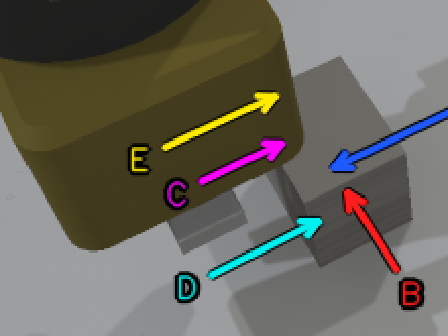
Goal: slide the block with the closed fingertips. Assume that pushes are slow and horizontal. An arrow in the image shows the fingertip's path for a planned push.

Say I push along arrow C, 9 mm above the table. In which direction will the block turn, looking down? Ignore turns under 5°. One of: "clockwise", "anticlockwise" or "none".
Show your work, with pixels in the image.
The push goes from [201, 181] to [281, 143].
In the image, it goes mostly right.
The center of mass is at [330, 161]. Projected to the push's height, it's at [333, 178].
The push's line passes above the center of mass.
Pushing right, above the center of mass, turns it clockwise.
Answer: clockwise
